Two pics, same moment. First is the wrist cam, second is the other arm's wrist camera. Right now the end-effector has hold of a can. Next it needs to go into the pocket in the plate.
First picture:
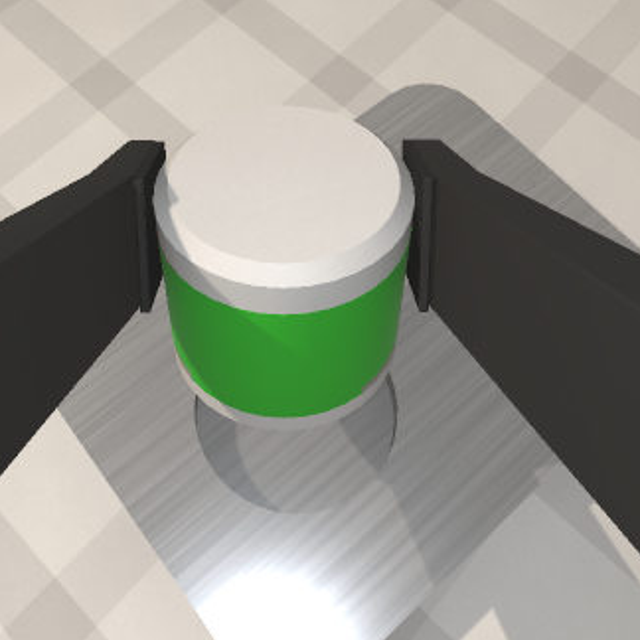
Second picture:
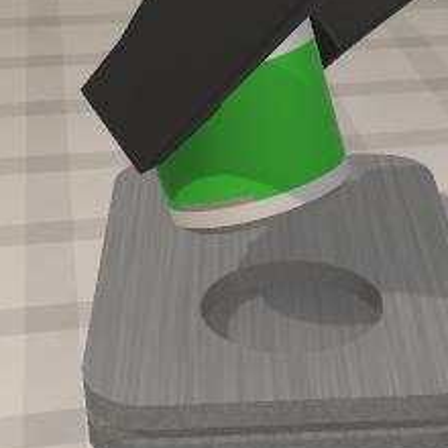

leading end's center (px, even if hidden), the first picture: (284, 339)
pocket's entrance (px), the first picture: (296, 405)
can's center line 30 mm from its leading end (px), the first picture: (283, 201)
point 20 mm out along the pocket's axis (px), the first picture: (299, 371)
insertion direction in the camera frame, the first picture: [-0.01, 0.51, 0.86]
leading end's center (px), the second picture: (263, 203)
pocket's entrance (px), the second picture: (292, 304)
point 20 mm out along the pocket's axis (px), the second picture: (291, 212)
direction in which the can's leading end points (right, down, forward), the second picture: [0.24, 0.90, 0.36]
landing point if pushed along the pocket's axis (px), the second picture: (266, 301)
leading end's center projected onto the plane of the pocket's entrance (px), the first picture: (282, 379)
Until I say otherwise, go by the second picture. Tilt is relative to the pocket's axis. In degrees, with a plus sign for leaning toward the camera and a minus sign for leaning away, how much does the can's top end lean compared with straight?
-10°
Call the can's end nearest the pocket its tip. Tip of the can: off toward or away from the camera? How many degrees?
Toward, 10°
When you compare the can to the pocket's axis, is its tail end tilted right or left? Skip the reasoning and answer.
left
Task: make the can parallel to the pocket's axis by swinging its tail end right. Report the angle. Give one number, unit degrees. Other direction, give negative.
+15
